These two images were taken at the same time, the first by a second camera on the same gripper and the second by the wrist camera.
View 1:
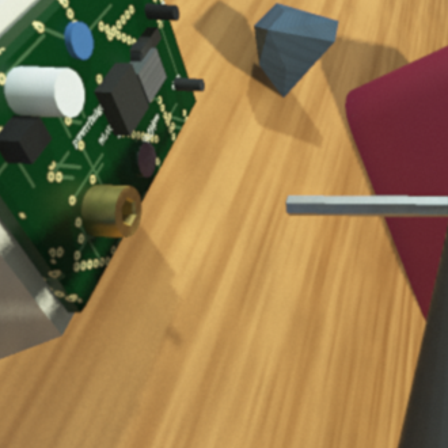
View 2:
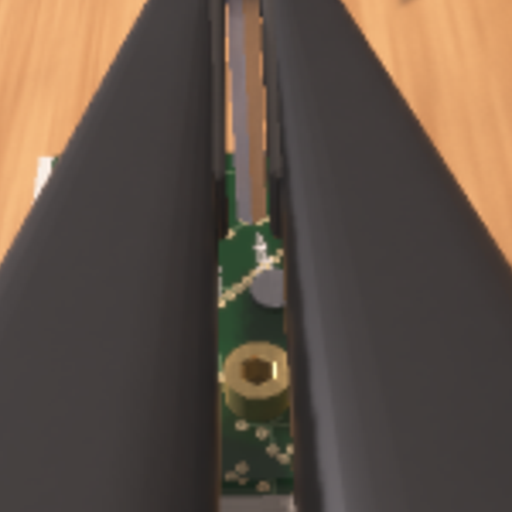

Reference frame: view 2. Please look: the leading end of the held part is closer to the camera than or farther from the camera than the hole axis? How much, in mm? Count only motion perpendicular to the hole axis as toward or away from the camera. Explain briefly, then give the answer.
View 2: tip at (251, 214), hole at (258, 369)
View 1: tip at (287, 205), hole at (128, 211)
Let g be the gap along the axis, d the offset away from view 2's camera, and s the offset to the right in view 2
s ≈ -0.3 mm
In view 2 it looks 18.4 mm out along the axis: 0.58 g + 0.82 d = 18.4
In view 1 it looks 25.7 mm out along the axis: 0.89 g + 0.31 d + 0.33 s = 25.7
Solving: g = 28.1 mm, d = 2.6 mm
Answer: farther, 2.6 mm
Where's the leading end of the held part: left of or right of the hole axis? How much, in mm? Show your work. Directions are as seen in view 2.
Tip at (251, 214), hole at (258, 369)
Gap along the axis ≈ 28.1 mm
Pushed straight in, it lands at (255, 354)
Its miss has a component of 2.3 px left
Scale that way ≈ 7.48 px/mm
Offset = 2.3 / 7.48 = 0.3 mm
Answer: left, 0.3 mm
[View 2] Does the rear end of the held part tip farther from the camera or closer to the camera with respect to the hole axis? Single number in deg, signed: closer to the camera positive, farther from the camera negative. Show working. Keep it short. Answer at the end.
If it were straight, the held part would be seen about 43° from end-on
It's seen about 44° from end-on
Its rear end leans 44 - 43 = 1° farther from the camera, so its tip points closer to the camera
Answer: -1
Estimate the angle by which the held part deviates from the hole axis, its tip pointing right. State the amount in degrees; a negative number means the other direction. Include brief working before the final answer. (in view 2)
Tip at (251, 214)
20 mm back along its center line: (246, 83)
If it were straight, that would be at (248, 87)
The difference has a component of 1.8 px left
At about 9.33 px/mm, that's 1.8 / 9.33 = 0.2 mm
Its rear end leans asin(0.2 / 20) = 1° that way, so its tip points right
Answer: 1
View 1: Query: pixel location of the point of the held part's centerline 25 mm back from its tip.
(422, 206)
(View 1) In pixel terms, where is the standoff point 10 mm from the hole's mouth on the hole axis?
(184, 213)
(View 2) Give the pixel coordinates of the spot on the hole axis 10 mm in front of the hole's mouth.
(257, 324)
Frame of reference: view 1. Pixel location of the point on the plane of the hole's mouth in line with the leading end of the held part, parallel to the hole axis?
(134, 200)
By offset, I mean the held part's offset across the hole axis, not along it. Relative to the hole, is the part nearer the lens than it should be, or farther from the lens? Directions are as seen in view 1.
Farther
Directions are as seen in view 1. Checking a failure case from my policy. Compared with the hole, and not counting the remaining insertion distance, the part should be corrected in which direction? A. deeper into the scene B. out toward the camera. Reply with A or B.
B
